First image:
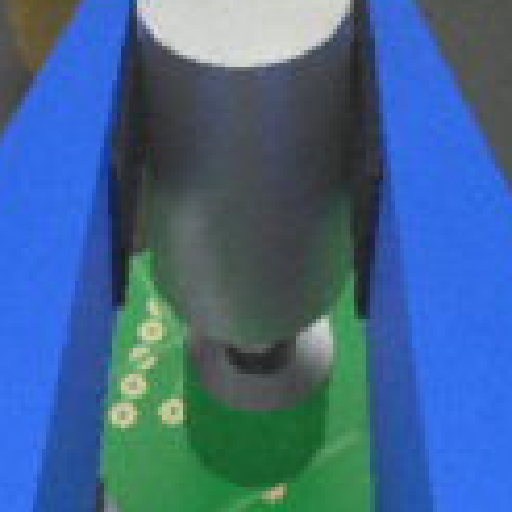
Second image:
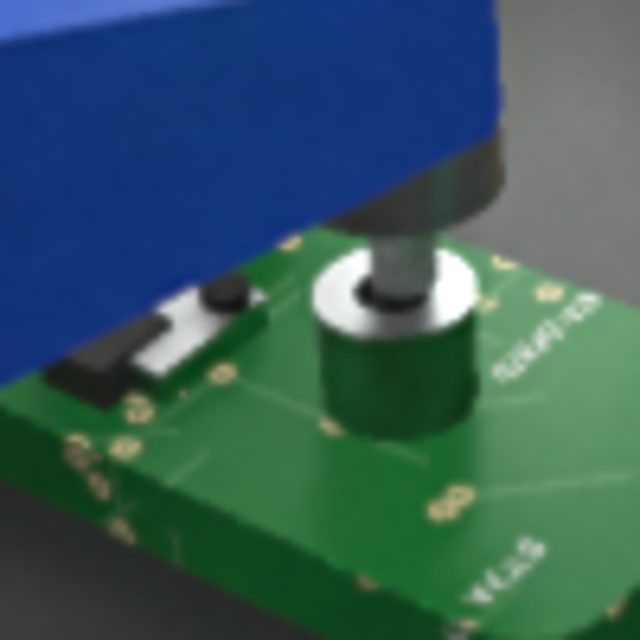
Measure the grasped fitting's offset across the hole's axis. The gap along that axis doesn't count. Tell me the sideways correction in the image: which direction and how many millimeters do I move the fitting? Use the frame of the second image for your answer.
Left, 0.9 mm
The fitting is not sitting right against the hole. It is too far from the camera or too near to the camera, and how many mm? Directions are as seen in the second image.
Too far from the camera, by 0.7 mm.
